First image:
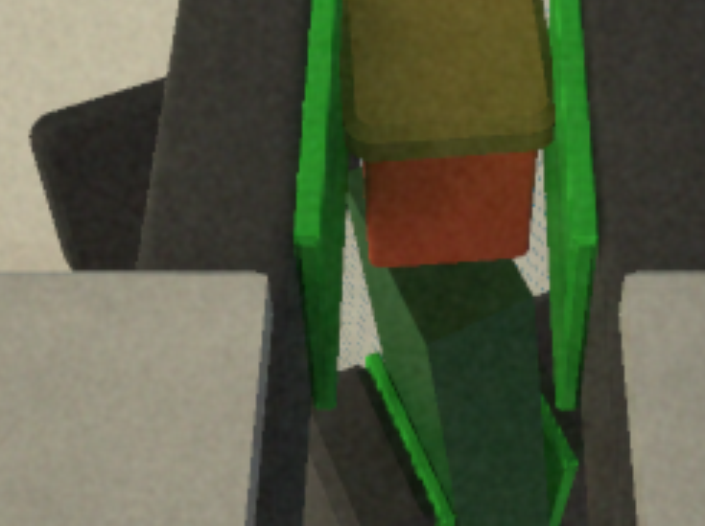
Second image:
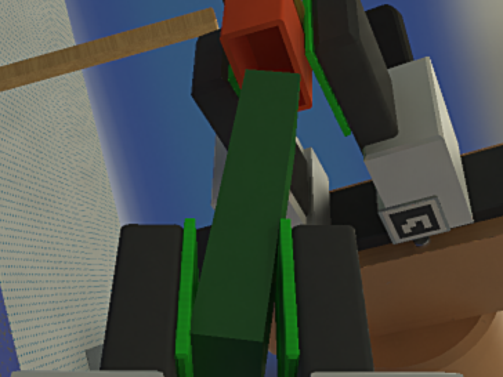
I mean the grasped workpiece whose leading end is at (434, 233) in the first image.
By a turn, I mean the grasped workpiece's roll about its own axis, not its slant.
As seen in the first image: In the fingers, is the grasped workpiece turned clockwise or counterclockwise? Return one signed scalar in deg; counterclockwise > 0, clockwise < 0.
0

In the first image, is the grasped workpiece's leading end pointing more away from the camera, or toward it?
toward

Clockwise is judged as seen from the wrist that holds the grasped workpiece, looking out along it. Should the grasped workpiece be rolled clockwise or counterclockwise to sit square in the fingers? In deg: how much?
0 degrees

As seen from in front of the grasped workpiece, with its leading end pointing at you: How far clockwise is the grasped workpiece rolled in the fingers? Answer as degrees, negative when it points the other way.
0
